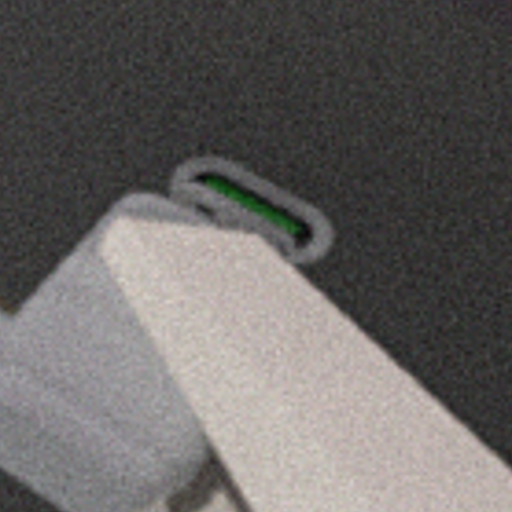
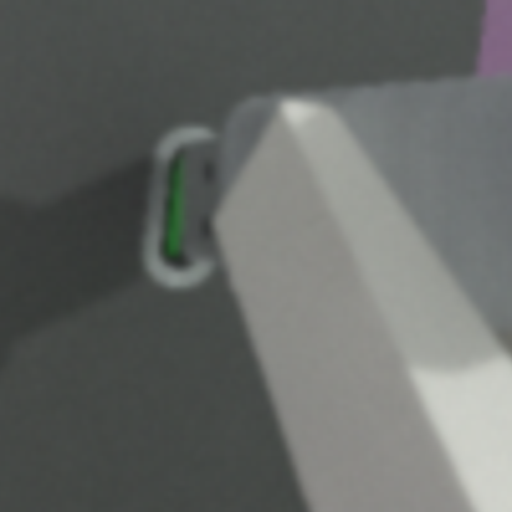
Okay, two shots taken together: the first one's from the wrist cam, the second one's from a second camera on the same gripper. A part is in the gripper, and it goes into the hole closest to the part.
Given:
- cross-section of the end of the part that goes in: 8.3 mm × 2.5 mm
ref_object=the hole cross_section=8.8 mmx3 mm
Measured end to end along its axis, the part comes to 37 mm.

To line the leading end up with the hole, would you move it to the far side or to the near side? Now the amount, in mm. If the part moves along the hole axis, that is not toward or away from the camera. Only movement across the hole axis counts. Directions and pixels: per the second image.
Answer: Far side, 0.3 mm
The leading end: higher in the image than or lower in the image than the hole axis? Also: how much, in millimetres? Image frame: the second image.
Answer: Higher, 0.6 mm
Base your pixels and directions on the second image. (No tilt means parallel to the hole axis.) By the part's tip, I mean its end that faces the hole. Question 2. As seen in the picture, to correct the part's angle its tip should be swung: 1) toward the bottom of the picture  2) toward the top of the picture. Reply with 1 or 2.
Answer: 2
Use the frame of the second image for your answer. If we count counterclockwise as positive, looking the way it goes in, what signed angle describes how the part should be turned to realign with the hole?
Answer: -4°
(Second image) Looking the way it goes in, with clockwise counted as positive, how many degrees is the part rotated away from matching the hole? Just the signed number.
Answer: -4
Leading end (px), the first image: (233, 218)
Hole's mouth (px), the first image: (249, 210)
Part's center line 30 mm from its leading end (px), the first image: (86, 409)
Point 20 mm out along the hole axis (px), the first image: (190, 349)
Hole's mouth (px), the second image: (185, 207)
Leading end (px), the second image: (197, 200)
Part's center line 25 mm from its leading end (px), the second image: (467, 202)
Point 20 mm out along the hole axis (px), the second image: (376, 247)
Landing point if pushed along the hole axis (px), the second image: (183, 197)
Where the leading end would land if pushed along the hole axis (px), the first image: (238, 207)
